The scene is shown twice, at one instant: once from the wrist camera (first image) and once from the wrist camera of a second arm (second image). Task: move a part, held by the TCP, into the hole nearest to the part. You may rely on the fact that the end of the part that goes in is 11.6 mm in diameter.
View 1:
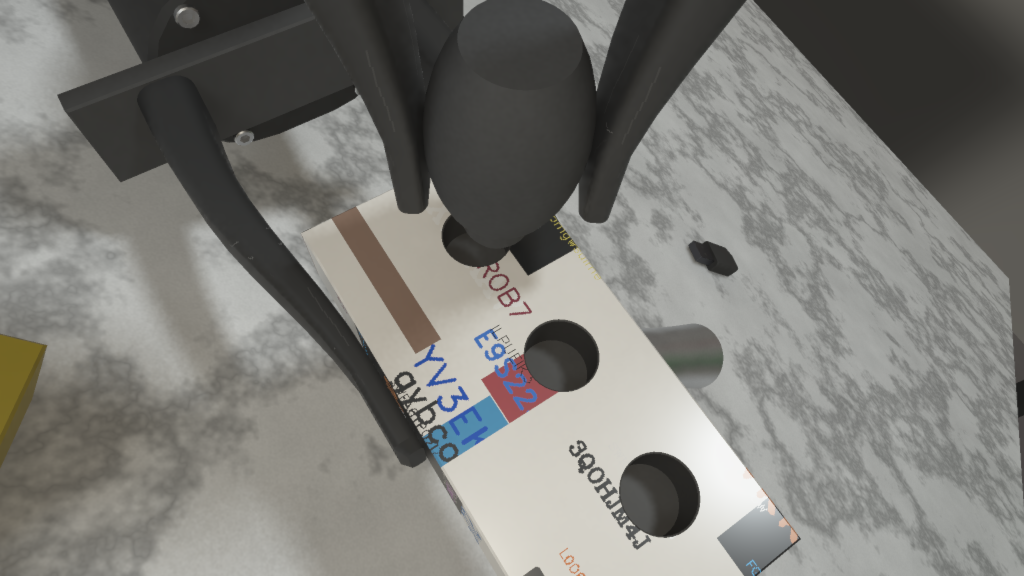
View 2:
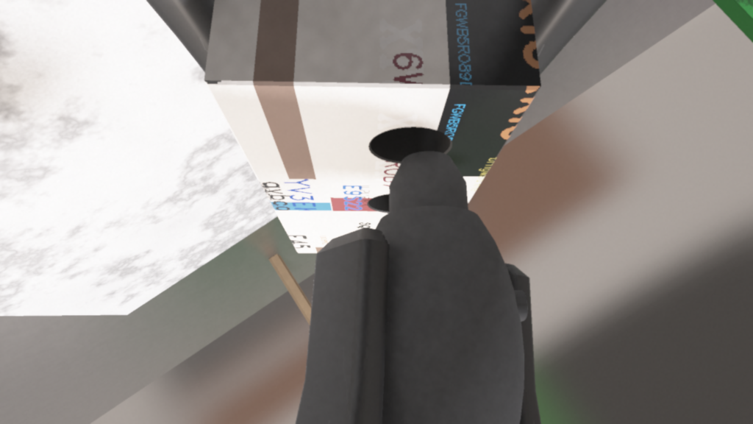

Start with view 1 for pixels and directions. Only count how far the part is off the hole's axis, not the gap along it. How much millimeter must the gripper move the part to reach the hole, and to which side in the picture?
3.0 mm to the left

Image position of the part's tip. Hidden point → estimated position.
(494, 229)

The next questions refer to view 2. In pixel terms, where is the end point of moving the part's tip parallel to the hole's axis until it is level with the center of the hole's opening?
(426, 151)

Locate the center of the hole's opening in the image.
(410, 146)

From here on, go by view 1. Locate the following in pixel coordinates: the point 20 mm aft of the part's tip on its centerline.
(503, 162)

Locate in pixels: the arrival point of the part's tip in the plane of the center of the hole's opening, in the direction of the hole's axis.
(494, 234)

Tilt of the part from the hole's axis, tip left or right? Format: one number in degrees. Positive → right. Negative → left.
0

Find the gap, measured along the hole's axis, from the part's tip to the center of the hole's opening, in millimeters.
1.8

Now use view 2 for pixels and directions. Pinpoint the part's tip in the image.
(426, 161)

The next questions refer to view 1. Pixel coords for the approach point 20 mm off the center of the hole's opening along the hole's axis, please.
(482, 169)

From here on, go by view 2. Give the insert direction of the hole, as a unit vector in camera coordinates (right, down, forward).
[0.00, -0.95, 0.32]

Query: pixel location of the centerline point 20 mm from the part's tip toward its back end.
(431, 293)

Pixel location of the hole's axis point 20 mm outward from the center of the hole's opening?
(413, 278)

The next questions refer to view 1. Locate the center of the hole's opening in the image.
(477, 235)

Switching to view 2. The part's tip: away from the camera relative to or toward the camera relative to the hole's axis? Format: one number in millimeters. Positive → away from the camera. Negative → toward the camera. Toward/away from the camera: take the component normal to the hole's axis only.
1.7
